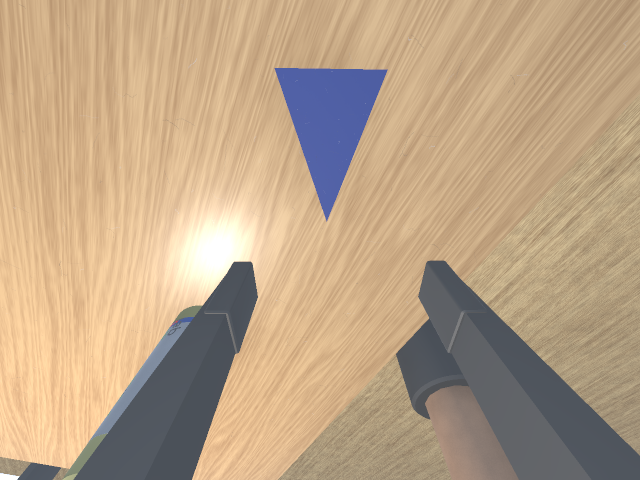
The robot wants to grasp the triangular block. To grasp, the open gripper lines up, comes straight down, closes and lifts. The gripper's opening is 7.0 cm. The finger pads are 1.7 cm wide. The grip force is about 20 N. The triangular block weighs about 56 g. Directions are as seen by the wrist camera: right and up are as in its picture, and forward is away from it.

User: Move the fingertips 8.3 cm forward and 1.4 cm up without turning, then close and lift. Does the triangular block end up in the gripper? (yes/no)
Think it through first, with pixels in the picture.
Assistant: Open fingertips: (284, 243) and (375, 243)
Their height above the table: 1.5 cm
Way in: clear.
Between the pads: nothing. They close 1.4 cm to the side of it.
Answer: no

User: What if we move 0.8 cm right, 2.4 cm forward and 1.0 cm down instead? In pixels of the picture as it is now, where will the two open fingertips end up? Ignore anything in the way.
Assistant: (282, 291) and (417, 291)

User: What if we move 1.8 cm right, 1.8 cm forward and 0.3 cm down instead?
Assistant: (300, 281) and (442, 280)

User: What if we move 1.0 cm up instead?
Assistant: (255, 257) and (421, 256)

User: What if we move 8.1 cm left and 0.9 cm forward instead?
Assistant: (86, 276) and (238, 276)
